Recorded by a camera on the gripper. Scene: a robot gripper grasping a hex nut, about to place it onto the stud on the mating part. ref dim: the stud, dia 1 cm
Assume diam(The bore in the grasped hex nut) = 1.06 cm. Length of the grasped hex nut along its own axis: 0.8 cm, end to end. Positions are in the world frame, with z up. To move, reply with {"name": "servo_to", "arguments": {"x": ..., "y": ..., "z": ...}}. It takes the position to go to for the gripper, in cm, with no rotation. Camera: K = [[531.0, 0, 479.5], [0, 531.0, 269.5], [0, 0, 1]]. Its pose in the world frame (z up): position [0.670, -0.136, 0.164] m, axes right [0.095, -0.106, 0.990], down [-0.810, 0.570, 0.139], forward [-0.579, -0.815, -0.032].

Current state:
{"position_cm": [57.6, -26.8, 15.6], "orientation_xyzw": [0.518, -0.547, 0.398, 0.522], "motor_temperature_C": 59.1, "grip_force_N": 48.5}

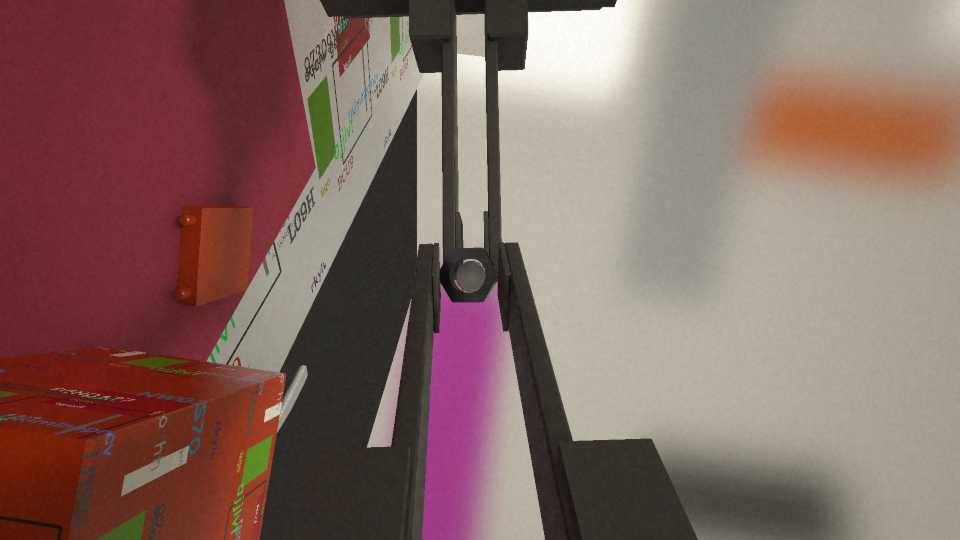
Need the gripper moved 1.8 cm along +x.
{"name": "servo_to", "arguments": {"x": 59.4, "y": -26.8, "z": 15.6}}
